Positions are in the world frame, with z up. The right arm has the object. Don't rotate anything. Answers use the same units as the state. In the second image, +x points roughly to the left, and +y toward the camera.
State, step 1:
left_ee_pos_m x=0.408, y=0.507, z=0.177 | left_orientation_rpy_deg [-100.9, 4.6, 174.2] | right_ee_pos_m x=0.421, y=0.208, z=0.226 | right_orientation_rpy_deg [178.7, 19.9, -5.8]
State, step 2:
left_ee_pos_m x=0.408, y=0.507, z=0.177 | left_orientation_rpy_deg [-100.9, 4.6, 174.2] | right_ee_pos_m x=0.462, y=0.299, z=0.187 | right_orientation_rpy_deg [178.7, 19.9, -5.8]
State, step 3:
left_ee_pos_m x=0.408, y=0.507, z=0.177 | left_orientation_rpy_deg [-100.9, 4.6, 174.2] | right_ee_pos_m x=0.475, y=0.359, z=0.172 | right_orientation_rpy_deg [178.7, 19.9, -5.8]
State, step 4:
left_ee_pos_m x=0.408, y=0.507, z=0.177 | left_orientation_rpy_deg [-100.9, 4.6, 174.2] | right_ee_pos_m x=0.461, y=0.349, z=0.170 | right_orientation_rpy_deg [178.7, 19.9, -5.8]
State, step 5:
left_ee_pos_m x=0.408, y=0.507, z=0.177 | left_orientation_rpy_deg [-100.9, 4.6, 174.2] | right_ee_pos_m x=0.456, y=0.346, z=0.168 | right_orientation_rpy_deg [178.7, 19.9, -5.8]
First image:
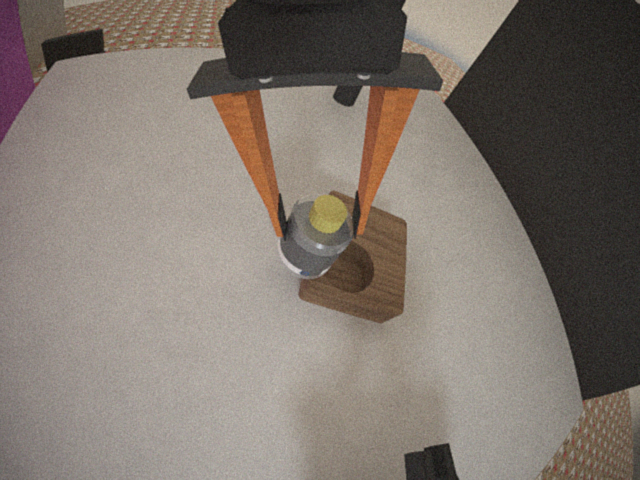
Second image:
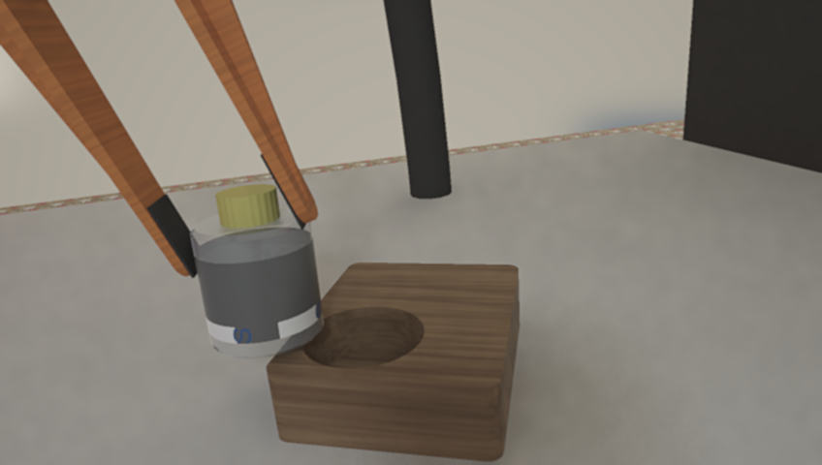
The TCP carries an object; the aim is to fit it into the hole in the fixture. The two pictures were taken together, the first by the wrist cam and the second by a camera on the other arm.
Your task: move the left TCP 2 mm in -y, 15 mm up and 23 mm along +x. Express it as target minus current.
x=0.023, y=-0.002, z=0.015
